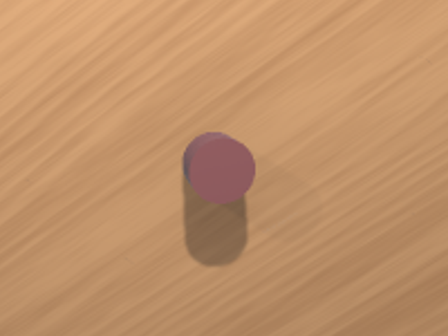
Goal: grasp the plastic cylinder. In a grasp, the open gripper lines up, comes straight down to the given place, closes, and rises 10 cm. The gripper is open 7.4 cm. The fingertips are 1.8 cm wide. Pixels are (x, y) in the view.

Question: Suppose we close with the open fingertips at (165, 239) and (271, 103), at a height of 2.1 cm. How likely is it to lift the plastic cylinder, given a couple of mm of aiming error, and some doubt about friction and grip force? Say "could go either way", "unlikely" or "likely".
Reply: likely
